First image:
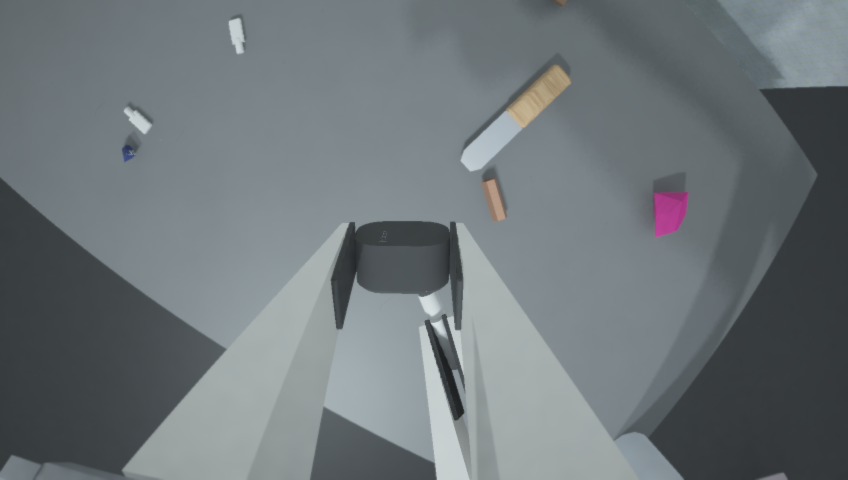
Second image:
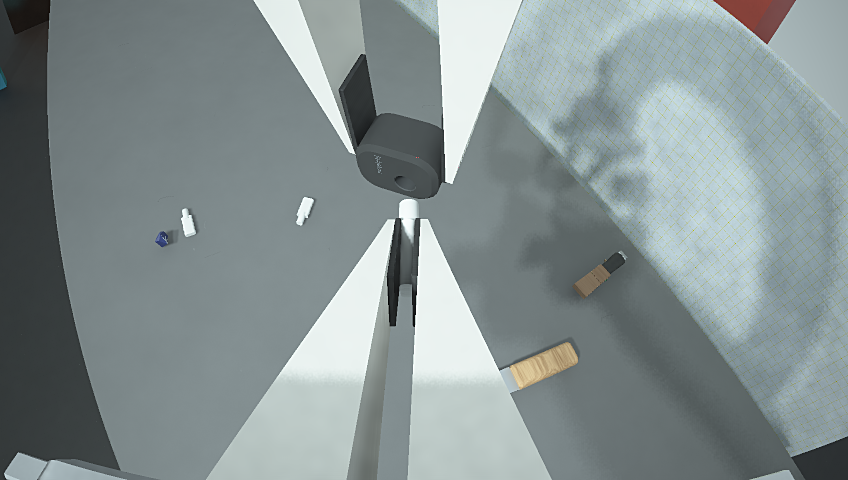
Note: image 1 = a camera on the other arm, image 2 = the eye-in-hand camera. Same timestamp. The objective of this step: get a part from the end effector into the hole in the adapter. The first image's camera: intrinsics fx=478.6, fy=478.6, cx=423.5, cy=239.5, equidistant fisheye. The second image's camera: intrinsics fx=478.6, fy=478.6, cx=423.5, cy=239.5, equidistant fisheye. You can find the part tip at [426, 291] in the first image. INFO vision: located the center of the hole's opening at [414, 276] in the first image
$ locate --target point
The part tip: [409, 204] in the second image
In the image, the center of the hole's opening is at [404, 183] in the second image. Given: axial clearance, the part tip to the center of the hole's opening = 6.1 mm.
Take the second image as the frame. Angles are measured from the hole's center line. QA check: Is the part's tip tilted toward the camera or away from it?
The tip is tilted 6° away from the camera.
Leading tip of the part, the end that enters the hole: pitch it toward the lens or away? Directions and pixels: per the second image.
Toward the lens
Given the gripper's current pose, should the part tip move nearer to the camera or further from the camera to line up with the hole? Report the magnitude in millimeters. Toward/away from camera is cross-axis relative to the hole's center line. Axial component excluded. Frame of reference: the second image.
Nearer, 0.1 mm
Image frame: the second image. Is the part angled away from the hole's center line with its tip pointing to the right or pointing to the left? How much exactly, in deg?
Left, 20°
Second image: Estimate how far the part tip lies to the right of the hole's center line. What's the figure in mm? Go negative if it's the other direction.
+4.2
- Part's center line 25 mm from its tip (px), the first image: [451, 350]
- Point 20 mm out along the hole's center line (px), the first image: [414, 329]
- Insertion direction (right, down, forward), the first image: [0.00, -0.94, -0.35]
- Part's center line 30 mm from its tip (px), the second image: [407, 291]
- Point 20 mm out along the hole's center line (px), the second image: [380, 233]
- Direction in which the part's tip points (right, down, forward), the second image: [0.00, -0.88, 0.48]
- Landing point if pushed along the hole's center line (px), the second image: [416, 189]
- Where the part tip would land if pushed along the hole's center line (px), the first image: [426, 275]
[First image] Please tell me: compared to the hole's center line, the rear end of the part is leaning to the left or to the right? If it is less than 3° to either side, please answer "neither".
Right
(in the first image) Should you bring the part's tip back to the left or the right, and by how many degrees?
The right, 21°
